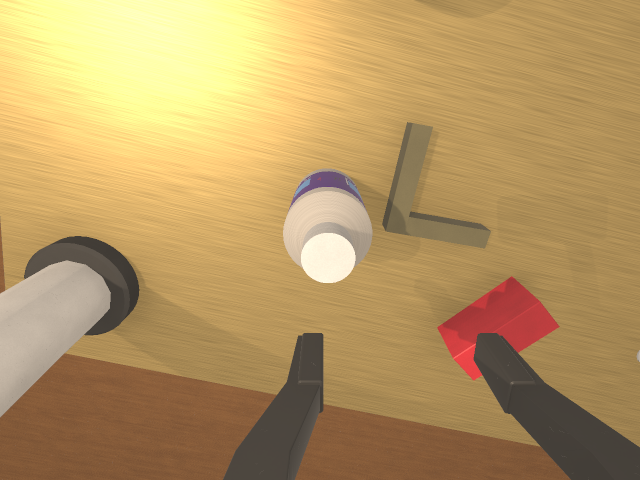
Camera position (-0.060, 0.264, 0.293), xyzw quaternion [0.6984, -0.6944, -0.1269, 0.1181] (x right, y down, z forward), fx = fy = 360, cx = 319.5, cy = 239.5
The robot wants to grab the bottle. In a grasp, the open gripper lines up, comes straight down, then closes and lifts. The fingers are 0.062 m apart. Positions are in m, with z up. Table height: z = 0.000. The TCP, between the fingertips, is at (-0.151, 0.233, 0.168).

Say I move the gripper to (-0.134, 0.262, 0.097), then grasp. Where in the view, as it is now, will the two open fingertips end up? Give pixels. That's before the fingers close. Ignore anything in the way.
(273, 246) and (380, 245)

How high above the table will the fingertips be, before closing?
0.097 m

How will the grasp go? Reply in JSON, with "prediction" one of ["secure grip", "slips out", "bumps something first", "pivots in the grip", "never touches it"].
{"prediction": "secure grip"}

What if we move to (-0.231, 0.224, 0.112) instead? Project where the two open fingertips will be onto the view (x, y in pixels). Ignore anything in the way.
(336, 398) and (435, 398)

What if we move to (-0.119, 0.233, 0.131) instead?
(324, 243) and (454, 242)

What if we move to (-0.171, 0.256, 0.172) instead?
(266, 391) and (415, 392)

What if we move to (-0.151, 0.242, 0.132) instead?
(305, 302) and (429, 302)

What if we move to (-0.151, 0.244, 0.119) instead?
(303, 290) and (418, 290)

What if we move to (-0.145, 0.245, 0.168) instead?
(292, 334) and (445, 334)

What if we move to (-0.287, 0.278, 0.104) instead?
(259, 449) and (346, 450)

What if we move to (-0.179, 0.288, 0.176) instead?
(189, 411) and (337, 412)
